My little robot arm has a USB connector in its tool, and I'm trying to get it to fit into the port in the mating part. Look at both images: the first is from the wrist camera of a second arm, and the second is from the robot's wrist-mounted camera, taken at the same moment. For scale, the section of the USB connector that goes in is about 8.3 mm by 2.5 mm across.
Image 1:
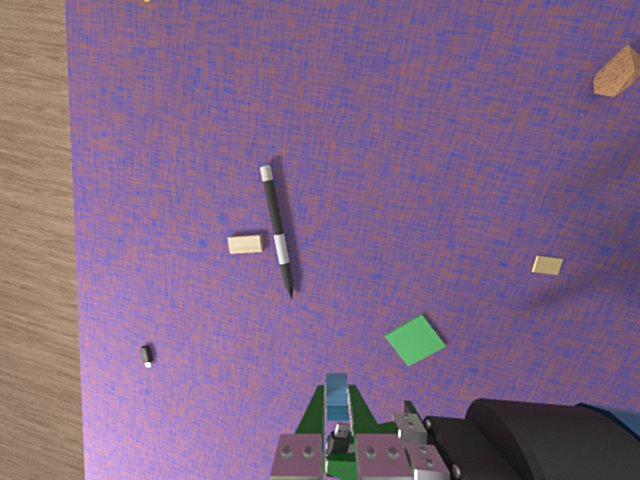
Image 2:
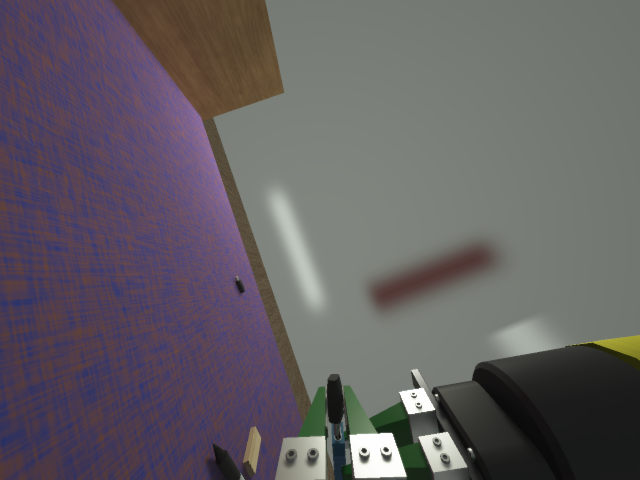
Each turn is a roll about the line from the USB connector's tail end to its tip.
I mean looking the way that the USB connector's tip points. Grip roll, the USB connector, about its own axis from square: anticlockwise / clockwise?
Clockwise
